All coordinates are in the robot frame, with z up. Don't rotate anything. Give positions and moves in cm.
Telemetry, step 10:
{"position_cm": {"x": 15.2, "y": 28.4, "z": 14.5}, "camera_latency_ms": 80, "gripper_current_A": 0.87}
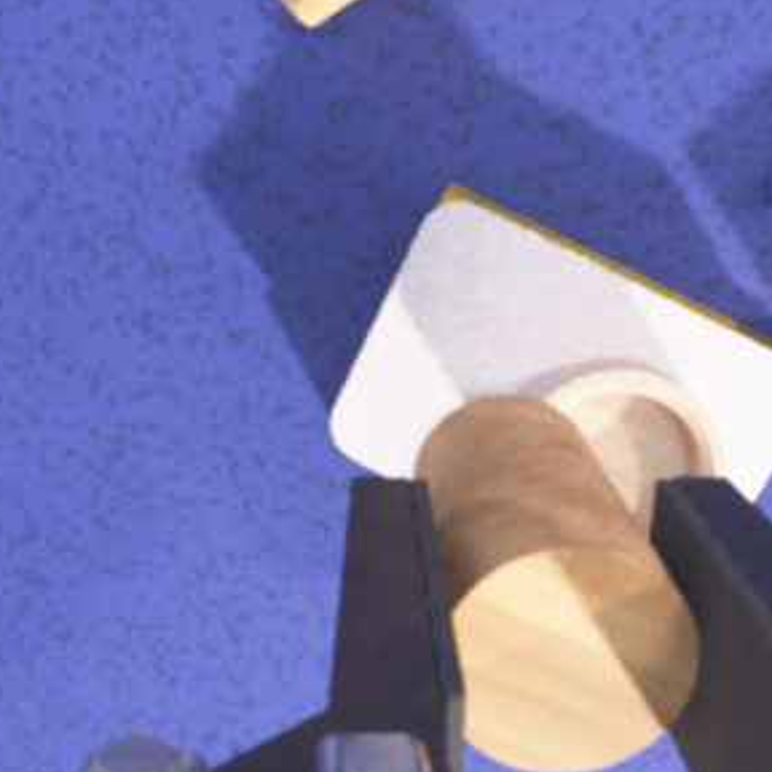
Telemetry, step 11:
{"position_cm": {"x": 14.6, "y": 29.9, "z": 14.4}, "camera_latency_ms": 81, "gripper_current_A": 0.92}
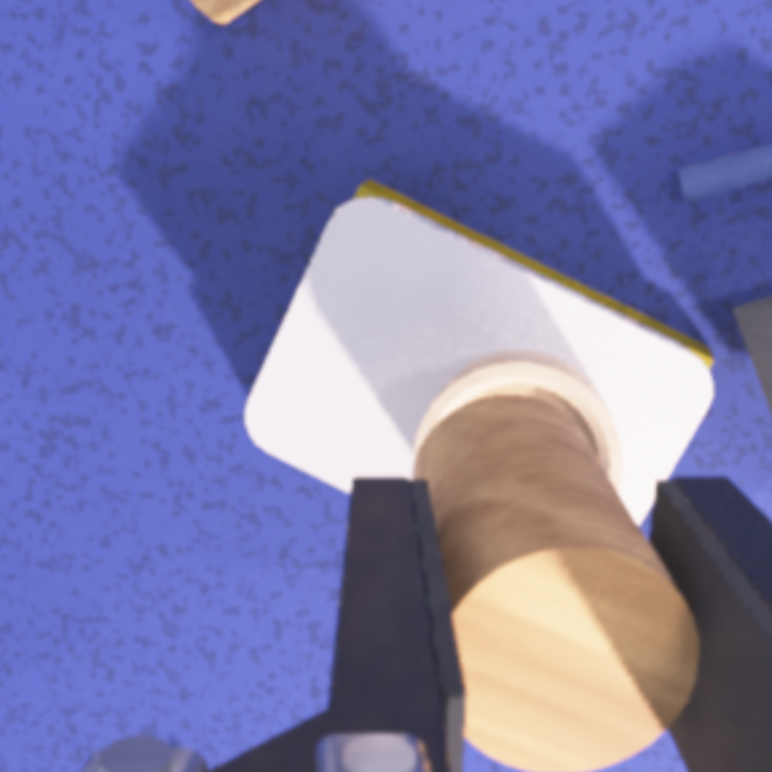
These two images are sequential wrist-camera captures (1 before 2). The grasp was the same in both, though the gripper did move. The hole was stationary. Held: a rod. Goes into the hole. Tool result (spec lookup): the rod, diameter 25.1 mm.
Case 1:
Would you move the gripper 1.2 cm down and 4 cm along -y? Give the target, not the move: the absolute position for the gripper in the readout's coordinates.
{"x": 14.6, "y": 25.9, "z": 13.2}
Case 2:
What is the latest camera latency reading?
81 ms
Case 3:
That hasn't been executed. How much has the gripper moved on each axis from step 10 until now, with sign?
{"x": -0.6, "y": 1.5, "z": -0.1}
